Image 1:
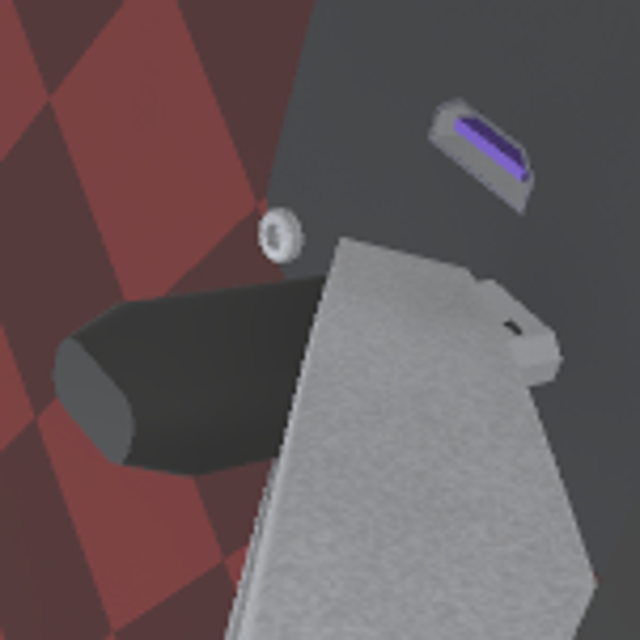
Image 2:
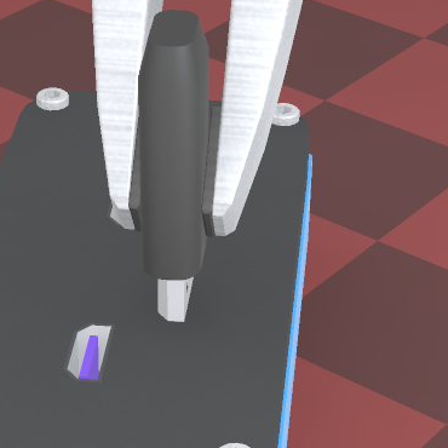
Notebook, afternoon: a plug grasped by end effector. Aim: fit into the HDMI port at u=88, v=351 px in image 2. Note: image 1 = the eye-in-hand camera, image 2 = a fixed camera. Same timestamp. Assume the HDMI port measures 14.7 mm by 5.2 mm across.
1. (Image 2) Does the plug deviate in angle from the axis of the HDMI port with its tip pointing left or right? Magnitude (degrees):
1 degree right
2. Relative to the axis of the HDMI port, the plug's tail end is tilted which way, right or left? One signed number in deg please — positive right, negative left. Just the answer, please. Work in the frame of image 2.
-1
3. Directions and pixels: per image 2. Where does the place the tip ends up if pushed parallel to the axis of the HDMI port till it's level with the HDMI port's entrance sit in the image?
[175, 308]
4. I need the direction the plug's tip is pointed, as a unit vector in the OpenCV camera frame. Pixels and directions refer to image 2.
[-0.03, 0.82, 0.58]
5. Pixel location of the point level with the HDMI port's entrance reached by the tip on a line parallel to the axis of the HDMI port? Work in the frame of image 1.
[532, 320]
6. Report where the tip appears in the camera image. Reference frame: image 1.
[517, 323]
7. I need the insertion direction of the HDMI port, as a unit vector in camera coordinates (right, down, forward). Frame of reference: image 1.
[0.71, -0.17, 0.69]
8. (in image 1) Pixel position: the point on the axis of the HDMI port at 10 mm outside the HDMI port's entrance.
[410, 156]
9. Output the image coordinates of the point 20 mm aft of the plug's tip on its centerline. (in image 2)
[174, 194]
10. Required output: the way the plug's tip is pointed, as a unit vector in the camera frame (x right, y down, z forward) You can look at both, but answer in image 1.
[0.71, -0.15, 0.69]
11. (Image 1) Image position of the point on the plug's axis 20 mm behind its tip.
[366, 350]
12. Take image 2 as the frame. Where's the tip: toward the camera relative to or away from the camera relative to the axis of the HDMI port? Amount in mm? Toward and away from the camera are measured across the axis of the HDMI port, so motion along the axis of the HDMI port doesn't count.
11.9 mm away
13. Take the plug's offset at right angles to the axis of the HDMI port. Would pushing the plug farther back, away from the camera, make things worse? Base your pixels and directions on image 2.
Yes
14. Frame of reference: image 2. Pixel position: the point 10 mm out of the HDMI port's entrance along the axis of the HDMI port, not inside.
[86, 299]
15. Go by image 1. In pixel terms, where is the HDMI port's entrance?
[482, 149]
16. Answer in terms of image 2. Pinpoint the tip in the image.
[175, 297]
